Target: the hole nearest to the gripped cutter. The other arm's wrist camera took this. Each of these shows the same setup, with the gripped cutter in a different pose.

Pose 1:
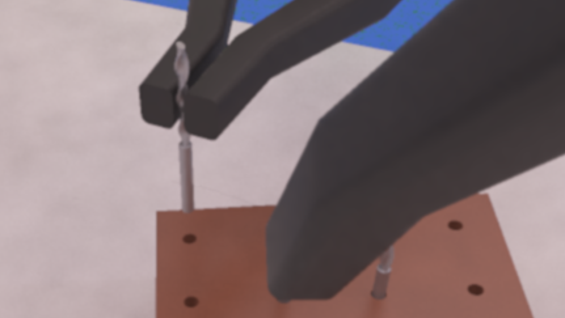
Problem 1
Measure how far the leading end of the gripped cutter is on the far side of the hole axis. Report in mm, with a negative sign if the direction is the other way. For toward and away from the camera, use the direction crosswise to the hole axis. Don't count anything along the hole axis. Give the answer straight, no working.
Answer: 0
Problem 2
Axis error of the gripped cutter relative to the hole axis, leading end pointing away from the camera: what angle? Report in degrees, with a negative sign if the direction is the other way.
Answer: 0

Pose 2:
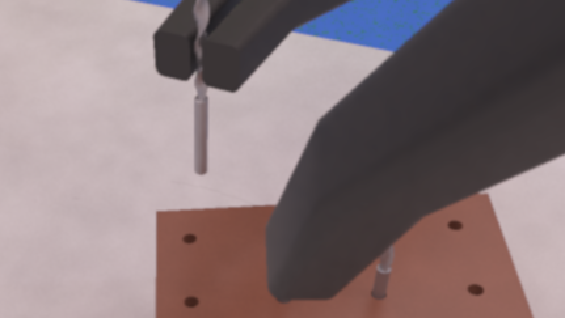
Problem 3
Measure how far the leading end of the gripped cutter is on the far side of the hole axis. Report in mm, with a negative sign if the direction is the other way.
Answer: -2
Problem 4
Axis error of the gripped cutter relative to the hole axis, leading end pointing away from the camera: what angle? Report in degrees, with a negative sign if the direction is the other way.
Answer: 0

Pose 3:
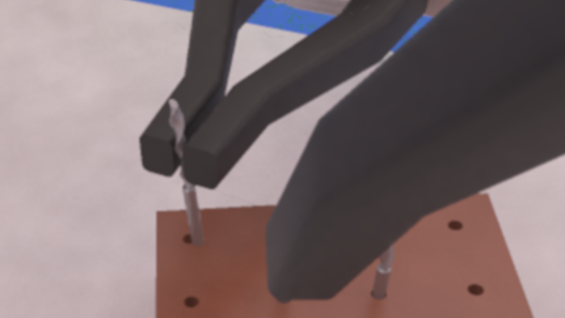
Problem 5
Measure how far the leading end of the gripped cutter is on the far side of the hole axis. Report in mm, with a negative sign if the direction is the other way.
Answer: -2
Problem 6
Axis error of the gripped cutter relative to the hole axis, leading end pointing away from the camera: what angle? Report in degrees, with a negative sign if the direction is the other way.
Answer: 5

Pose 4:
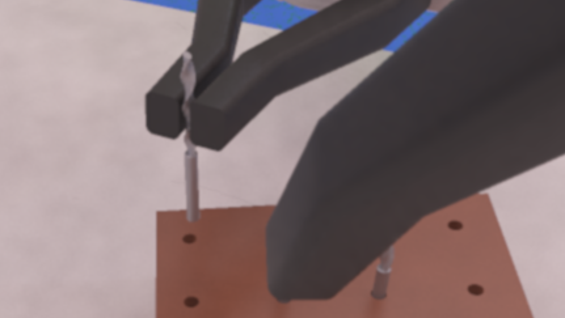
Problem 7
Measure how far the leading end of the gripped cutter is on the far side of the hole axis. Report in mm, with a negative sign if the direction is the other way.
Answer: -3
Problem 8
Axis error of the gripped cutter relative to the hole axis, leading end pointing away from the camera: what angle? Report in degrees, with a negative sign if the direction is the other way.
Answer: 0

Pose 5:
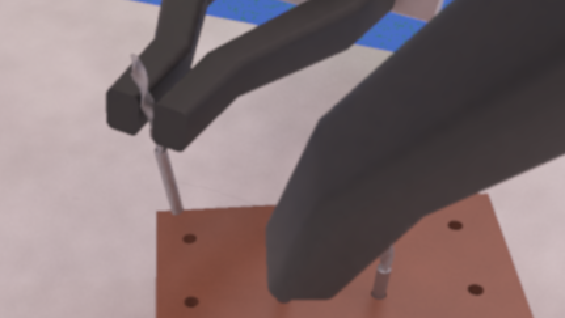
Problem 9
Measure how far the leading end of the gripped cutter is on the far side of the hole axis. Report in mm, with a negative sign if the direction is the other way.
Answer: 2
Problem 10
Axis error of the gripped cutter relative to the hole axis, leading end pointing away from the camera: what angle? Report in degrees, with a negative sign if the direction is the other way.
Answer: 1

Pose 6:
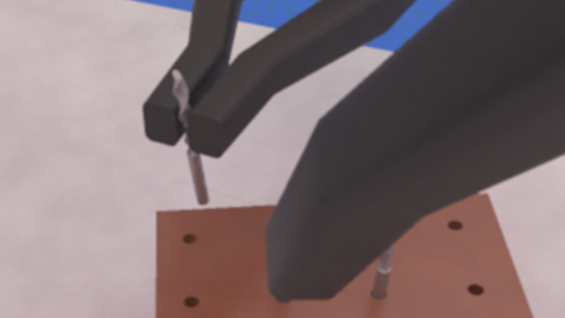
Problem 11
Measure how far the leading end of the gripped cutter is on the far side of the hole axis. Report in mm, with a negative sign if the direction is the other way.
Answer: 6
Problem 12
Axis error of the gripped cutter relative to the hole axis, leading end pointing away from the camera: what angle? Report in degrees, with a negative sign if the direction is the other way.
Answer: 13

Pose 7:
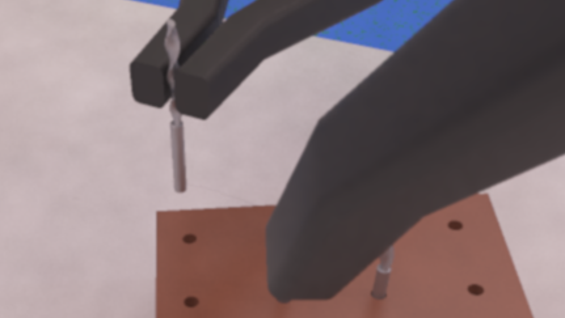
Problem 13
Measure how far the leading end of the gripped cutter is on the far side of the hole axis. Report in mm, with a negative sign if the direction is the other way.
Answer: 3
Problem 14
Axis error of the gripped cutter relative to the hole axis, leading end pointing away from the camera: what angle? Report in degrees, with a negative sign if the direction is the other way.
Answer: 1

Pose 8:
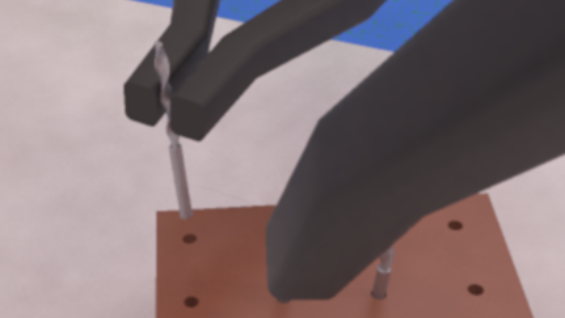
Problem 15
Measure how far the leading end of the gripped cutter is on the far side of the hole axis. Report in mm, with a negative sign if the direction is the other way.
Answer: -1
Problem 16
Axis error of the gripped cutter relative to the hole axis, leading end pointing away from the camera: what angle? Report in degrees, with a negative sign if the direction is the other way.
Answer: -7
